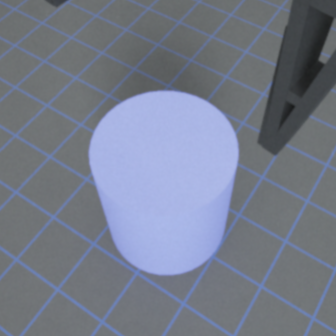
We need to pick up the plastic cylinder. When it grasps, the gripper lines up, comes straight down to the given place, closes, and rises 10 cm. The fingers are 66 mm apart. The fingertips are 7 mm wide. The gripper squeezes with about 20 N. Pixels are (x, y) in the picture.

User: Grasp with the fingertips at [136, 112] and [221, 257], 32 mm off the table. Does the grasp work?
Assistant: Yes.
